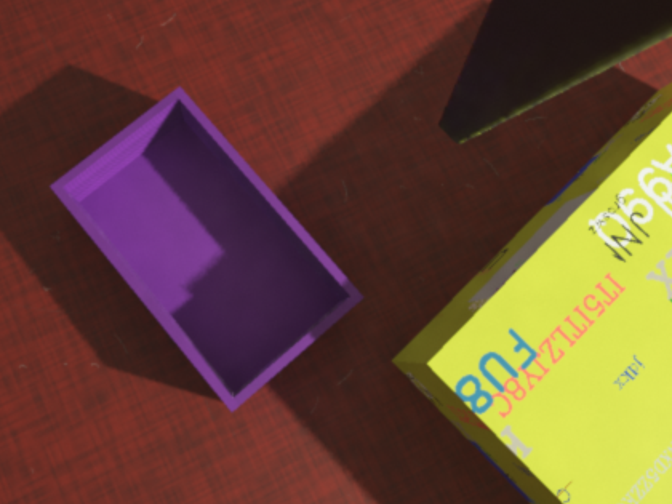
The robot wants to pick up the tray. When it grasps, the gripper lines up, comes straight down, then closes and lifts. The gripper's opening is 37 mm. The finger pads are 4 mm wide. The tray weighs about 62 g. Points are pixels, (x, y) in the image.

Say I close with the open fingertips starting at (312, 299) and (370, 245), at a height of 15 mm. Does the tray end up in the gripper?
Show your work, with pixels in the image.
Way in: clear.
The fingers overlap it by 16 mm from their tips.
Width at the pads: 3 mm
Once gripped, the pads press on it head-on.
Weight: about 62 g
Center of mass: (207, 248), 60 mm horizontally from the middle of where it's gripped
The pads can hold that.
Answer: Yes
